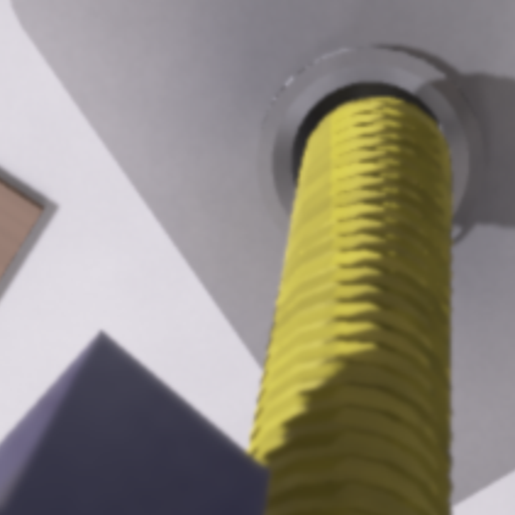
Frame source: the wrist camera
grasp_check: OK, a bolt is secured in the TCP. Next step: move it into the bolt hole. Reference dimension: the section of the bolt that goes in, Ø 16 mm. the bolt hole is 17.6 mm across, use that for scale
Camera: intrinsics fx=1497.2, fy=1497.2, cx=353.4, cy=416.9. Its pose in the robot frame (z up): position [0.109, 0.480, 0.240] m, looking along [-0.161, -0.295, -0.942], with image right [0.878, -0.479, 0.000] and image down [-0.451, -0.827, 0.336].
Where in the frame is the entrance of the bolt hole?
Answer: (370, 164)
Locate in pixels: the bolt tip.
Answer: (378, 164)
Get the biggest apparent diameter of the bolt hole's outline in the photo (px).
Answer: 160 px
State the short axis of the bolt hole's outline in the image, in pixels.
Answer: 158 px
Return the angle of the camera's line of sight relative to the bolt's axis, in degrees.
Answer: 24.7°
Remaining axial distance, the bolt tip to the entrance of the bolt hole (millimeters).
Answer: Hard to tell when looking along the axis: probably 0 to 16 mm. A look from the side would settle it.
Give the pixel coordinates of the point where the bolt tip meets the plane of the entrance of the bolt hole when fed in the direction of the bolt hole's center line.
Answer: (378, 154)
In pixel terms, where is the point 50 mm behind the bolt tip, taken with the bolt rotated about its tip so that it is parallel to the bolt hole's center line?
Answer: (389, 283)
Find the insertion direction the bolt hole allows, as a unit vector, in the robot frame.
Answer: [0.00, 0.00, -1.00]
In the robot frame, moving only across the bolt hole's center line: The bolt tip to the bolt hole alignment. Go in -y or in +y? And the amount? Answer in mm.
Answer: -y, 0.6 mm
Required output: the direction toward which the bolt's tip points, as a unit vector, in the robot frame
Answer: [0.17, 0.19, -0.97]
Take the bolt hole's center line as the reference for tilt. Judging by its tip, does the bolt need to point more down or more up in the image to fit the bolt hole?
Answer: down
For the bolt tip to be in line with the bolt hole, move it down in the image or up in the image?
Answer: down
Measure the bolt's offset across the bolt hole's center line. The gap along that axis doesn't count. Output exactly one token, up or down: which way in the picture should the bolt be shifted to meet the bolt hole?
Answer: down
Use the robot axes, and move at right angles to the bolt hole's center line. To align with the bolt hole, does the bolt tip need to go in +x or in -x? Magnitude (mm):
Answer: -x, 1.3 mm
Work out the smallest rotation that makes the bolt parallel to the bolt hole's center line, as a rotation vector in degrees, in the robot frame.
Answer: [-11, 10, 0]
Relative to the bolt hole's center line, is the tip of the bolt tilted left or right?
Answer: right
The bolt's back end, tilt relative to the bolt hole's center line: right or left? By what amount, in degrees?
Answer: left, 3.2°
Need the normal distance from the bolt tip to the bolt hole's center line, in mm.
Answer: 1.4 mm
